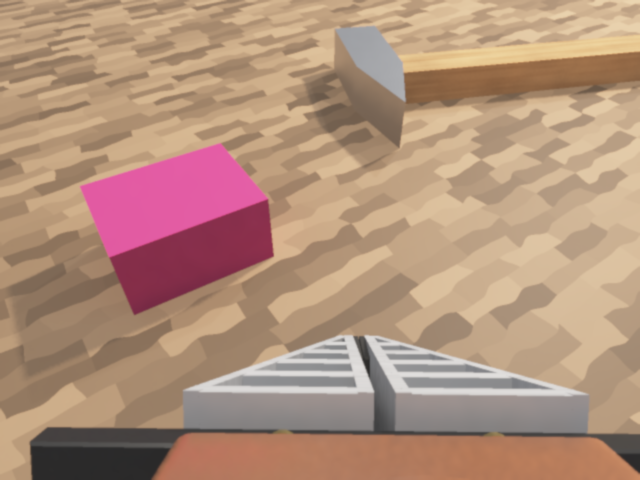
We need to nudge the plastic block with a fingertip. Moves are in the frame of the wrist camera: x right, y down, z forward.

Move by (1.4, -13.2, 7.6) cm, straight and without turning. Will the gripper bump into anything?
No.

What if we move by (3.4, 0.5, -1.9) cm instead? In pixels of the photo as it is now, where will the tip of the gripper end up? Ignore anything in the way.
(486, 388)

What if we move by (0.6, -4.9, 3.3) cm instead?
(366, 207)

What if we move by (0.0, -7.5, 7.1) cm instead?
(346, 155)

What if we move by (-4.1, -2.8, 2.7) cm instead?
(242, 261)
